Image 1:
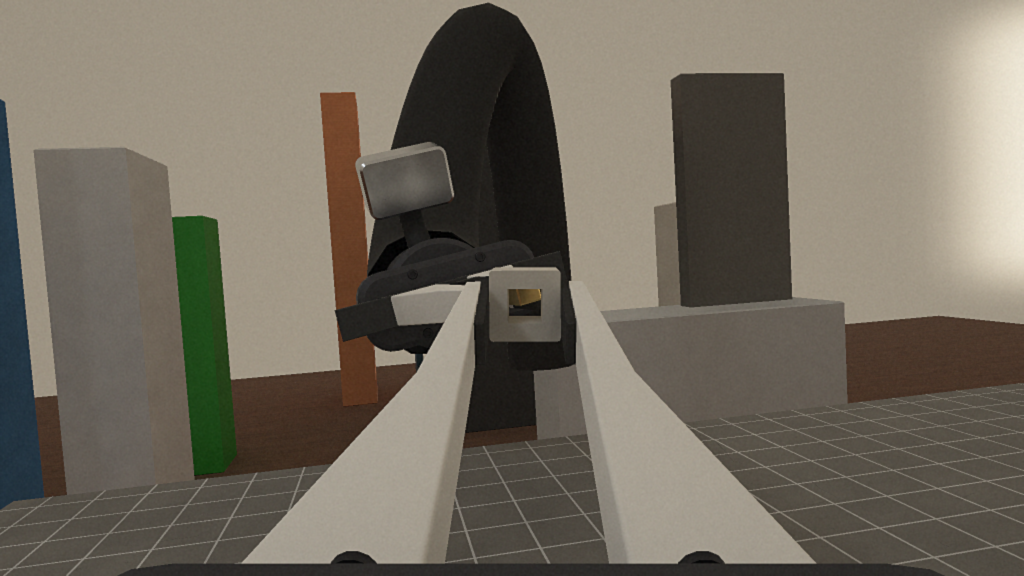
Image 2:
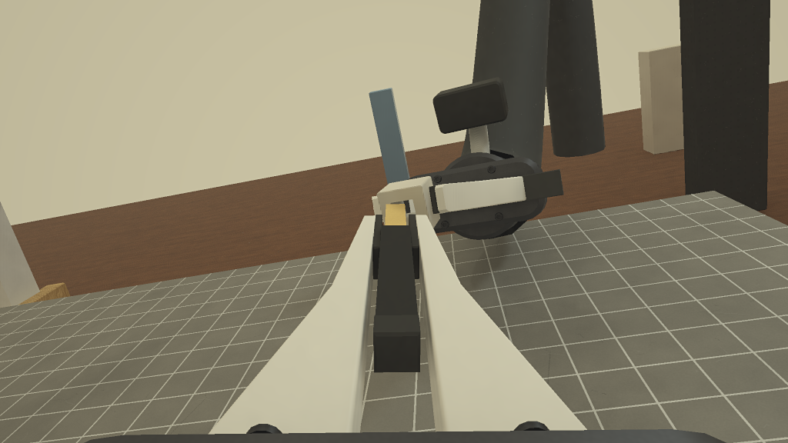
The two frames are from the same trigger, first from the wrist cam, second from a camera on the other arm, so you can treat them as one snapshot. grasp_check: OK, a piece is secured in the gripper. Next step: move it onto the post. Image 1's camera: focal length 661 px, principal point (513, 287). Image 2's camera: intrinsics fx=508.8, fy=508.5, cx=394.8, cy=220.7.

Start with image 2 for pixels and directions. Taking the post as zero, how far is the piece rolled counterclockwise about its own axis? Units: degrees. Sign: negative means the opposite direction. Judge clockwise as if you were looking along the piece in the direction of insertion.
-14
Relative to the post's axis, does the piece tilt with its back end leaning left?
No
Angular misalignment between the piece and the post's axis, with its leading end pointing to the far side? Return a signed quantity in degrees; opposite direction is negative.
-1
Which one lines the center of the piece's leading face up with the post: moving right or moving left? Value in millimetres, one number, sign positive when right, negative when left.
-3
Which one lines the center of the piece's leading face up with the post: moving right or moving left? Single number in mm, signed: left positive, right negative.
3
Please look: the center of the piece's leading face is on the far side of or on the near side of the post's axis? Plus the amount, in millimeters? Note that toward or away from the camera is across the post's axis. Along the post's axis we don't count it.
2 mm to the far side
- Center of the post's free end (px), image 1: (528, 291)
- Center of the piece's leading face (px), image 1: (524, 300)
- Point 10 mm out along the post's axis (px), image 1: (538, 291)
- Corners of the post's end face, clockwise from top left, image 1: (516, 283), (535, 278), (540, 298), (521, 303)
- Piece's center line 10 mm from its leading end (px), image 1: (524, 303)
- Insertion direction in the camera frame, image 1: [-0.26, 0.00, 0.97]
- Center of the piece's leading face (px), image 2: (404, 212)
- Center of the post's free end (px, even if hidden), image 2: (395, 212)
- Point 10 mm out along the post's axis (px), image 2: (395, 204)
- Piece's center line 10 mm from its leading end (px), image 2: (410, 205)
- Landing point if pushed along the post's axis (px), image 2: (404, 216)
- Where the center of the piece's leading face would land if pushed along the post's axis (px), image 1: (519, 299)
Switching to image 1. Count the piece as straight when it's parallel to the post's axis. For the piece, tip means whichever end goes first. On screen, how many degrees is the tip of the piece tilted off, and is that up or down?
5°, up
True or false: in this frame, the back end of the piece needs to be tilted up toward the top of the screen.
True
